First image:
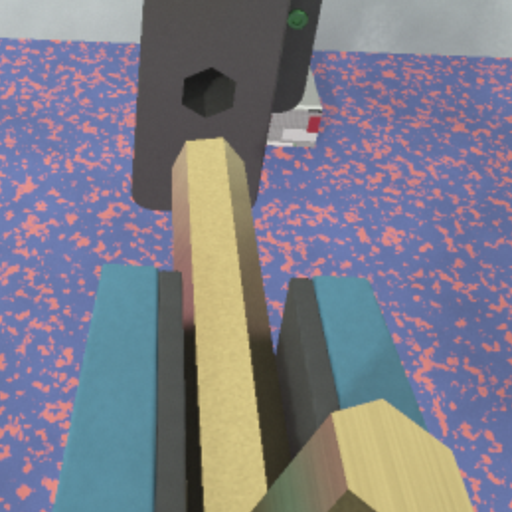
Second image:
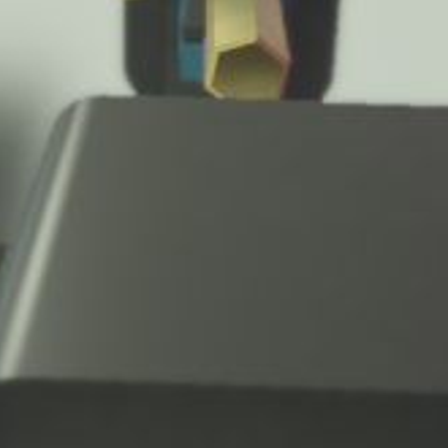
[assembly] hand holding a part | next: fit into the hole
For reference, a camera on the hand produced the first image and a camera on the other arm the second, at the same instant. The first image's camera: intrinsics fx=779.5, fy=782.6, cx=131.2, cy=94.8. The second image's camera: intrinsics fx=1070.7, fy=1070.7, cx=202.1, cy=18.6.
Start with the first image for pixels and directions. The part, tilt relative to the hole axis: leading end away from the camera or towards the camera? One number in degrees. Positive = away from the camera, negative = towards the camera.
1
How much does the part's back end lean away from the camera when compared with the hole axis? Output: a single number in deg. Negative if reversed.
-1
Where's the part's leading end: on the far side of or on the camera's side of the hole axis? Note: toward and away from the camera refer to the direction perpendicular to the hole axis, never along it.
camera's side
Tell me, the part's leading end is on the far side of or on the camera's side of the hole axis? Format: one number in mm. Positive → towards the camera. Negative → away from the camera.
4.8
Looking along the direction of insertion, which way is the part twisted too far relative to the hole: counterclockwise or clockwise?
clockwise
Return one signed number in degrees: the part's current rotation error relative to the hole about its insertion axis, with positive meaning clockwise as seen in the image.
19
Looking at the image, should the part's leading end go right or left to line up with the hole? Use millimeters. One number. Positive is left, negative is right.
-0.9
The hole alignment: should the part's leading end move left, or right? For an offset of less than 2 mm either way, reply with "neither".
neither
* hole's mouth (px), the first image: [208, 93]
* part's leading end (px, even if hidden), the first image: [207, 163]
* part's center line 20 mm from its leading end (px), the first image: [217, 279]
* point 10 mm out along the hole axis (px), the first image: [211, 129]
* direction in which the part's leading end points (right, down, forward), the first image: [0.03, -0.50, 0.87]
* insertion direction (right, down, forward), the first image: [0.04, -0.51, 0.86]
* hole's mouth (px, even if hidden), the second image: [307, 225]
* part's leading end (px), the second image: [246, 76]
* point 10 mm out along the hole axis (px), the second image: [300, 163]
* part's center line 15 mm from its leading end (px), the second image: [243, 22]
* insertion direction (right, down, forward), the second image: [-0.03, 0.35, -0.94]
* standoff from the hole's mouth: 24.4 mm
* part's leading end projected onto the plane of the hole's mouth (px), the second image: [249, 203]
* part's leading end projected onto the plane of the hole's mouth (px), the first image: [200, 65]
